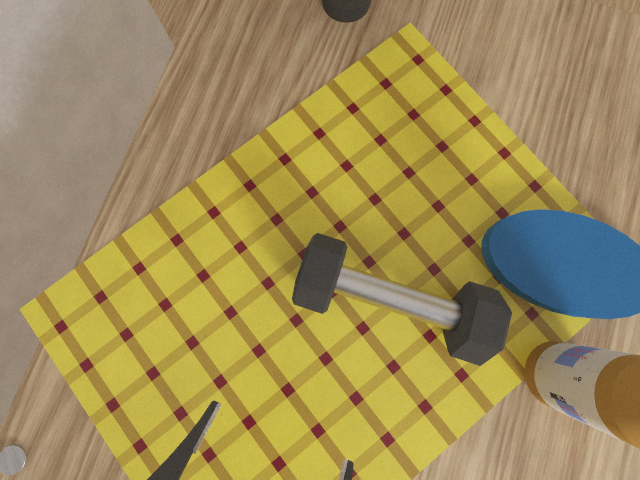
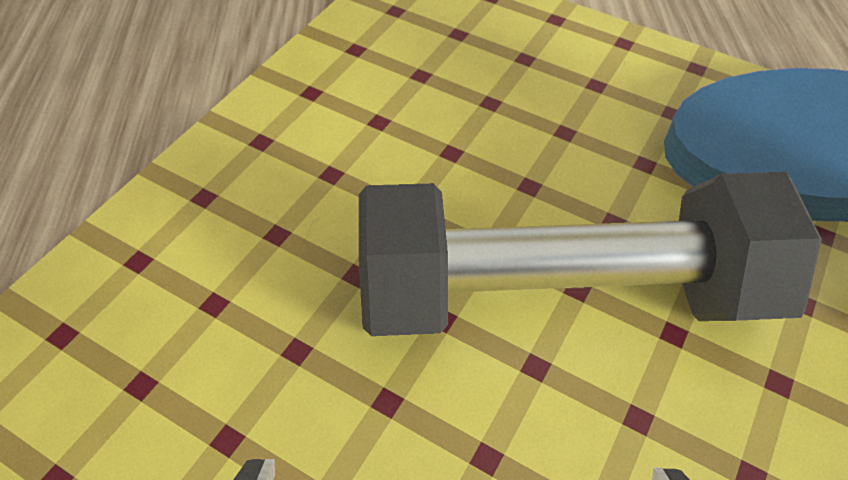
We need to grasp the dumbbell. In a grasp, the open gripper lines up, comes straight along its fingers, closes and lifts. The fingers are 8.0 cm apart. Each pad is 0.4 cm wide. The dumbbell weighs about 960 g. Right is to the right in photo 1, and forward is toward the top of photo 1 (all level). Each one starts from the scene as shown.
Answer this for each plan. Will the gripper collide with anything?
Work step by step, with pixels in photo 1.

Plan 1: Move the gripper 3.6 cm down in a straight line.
Path of the gripper's tip: [282, 431] to [287, 413]
Height above the table: 9.4 cm to 5.8 cm
Nothing is in the way.
Answer: No

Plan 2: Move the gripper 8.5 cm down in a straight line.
Path of the gripper's tip: [282, 431] to [292, 395]
Height above the table: 9.4 cm to 0.9 cm
Nothing is in the way.
Answer: No
